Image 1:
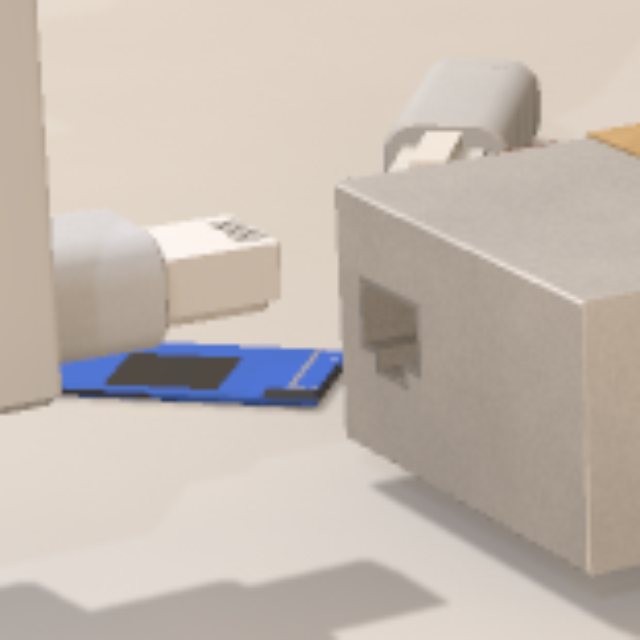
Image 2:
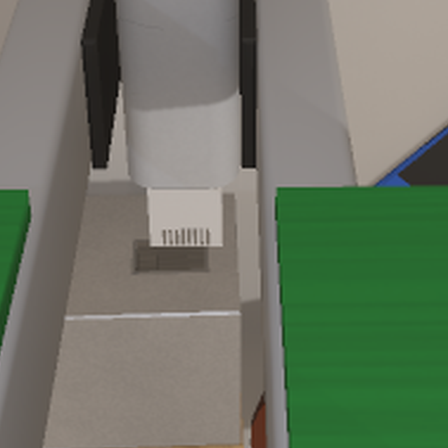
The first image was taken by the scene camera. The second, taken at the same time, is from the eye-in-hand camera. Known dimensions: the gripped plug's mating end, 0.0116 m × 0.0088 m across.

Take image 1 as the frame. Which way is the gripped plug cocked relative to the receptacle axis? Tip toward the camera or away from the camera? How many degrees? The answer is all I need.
0°
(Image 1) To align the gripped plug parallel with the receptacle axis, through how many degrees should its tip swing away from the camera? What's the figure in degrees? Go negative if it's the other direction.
0
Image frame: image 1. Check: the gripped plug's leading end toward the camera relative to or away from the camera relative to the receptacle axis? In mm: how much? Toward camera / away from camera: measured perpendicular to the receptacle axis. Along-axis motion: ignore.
0 mm
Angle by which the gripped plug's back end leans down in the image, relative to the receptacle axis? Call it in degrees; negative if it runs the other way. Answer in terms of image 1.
-1
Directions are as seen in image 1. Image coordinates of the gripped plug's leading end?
(256, 256)
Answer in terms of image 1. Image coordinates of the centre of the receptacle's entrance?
(389, 326)
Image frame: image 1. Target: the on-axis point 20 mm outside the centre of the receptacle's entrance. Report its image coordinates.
(231, 357)
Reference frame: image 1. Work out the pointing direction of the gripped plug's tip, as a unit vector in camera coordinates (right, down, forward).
[0.82, -0.23, 0.52]
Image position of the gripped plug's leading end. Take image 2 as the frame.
(187, 232)
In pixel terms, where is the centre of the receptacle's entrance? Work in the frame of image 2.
(170, 255)
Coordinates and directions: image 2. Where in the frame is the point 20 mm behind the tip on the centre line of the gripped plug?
(183, 138)
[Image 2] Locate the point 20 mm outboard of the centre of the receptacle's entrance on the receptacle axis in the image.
(166, 169)
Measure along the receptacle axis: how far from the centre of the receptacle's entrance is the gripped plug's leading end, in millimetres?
14 mm
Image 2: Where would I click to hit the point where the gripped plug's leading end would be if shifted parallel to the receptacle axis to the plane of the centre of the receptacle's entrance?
(189, 295)
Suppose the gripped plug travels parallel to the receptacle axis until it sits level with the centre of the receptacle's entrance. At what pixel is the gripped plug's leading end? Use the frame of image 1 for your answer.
(371, 235)
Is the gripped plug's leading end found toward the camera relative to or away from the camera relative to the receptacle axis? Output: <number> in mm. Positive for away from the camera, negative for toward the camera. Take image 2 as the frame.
-10
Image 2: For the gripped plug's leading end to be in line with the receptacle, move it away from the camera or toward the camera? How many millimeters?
10 mm away
